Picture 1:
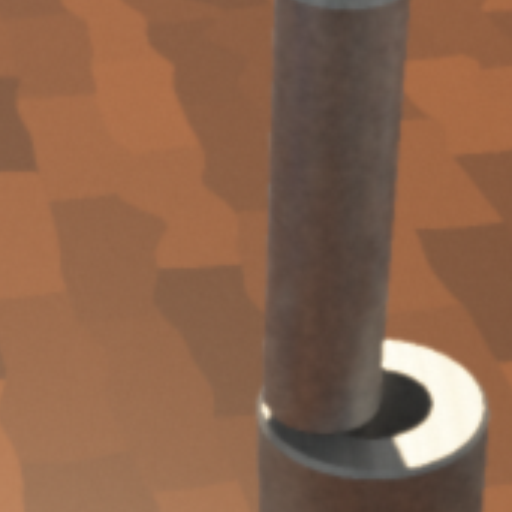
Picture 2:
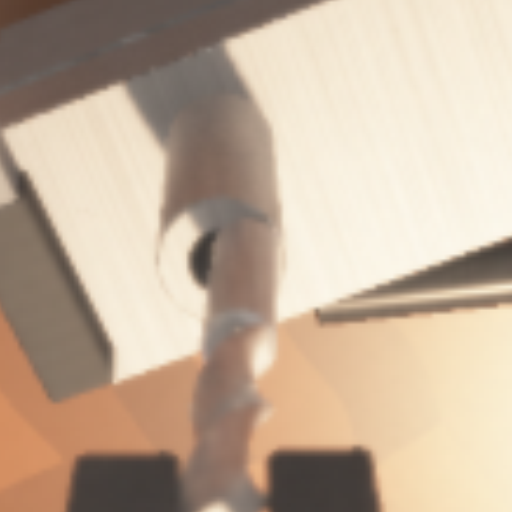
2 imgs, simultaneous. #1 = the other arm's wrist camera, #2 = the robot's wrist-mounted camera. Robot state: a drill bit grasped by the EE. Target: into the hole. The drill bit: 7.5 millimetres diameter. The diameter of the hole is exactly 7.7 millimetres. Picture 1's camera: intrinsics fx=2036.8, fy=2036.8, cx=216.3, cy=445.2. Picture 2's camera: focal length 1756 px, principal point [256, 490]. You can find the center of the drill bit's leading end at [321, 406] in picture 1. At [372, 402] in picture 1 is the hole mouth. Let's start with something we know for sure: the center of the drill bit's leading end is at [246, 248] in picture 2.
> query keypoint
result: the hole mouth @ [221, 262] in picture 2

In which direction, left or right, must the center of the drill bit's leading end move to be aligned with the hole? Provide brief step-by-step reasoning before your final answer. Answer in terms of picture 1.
Leading end at [321, 406], hole at [372, 402]
Gap along the axis ≈ 0.3 mm
Pushed straight in, it lands at [321, 409]
Its miss has a component of 51.5 px left
Scale that way ≈ 15.72 px/mm
Offset = 51.5 / 15.72 = 3.3 mm
So: Right
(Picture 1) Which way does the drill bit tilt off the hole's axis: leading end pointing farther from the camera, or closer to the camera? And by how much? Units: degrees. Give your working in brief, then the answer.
If it were straight, the drill bit would be seen about 53° from end-on
It's seen about 52° from end-on
Its tail end leans 53 - 52 = 1° closer to the camera, so its leading end points farther from the camera
So: Farther, 1 deg
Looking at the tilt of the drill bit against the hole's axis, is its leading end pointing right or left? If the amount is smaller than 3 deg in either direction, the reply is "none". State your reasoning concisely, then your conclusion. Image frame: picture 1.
Leading end at [321, 406]
20 mm back along its center line: [335, 130]
If it were straight, that would be at [321, 126]
The difference has a component of 13.7 px right
At about 17.43 px/mm, that's 13.7 / 17.43 = 0.8 mm
Its tail end leans asin(0.8 / 20) = 2° that way, so its leading end points left
So: none
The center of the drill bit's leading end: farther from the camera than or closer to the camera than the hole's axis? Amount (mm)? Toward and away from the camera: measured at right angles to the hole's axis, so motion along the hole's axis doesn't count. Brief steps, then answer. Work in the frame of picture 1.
Picture 1: leading end at [321, 406], hole at [372, 402]
Picture 2: leading end at [246, 248], hole at [221, 262]
Let g be the gap along the axis, d the offset away from picture 1's camera, and s the offset to the right in picture 1
s ≈ -3.3 mm
In picture 1 it looks -0.3 mm out along the axis: 0.8 g + 0.59 d + 0.01 s = -0.3
In picture 2 it looks -1.5 mm out along the axis: 0.33 g + 0.91 d + 0.27 s = -1.5
Solving: g = 0.2 mm, d = -0.7 mm
So: Closer, 0.7 mm
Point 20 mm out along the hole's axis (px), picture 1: [378, 124]
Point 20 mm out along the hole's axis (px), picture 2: [221, 327]
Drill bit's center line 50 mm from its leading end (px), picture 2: [230, 434]
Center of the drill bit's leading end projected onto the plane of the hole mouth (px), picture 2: [246, 247]
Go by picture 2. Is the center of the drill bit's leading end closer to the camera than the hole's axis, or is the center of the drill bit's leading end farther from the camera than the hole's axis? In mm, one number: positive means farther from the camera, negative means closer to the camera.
-1.7
